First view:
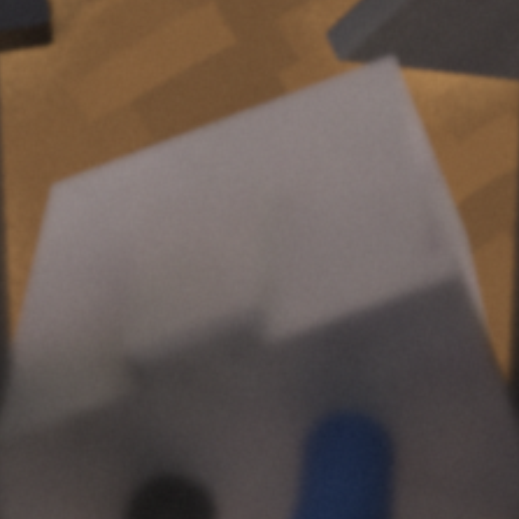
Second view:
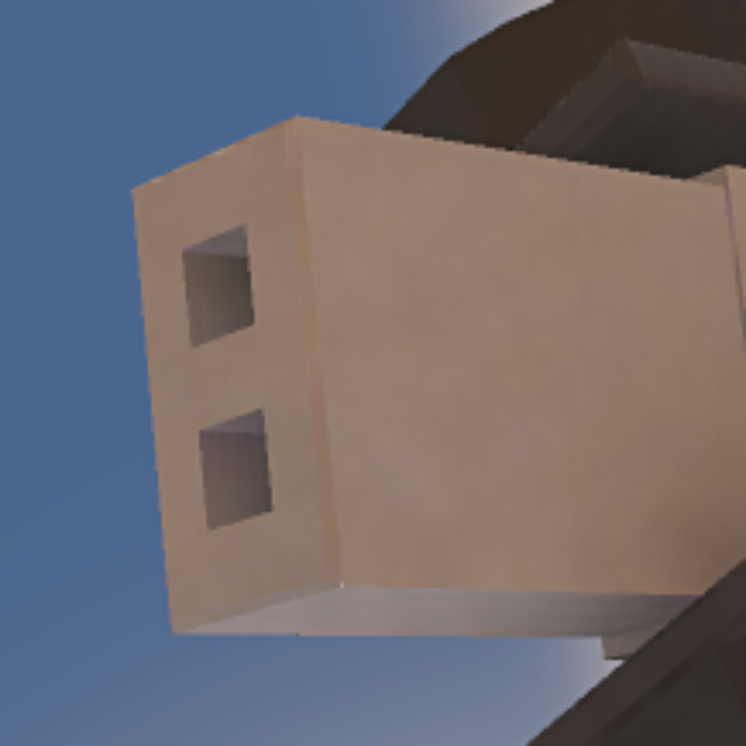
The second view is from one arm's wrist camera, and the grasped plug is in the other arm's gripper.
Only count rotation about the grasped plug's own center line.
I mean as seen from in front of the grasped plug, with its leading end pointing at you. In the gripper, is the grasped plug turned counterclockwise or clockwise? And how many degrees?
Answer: clockwise, 22°

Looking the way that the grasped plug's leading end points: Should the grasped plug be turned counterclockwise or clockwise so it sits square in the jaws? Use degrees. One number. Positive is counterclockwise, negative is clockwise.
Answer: -22

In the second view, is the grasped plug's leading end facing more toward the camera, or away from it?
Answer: toward
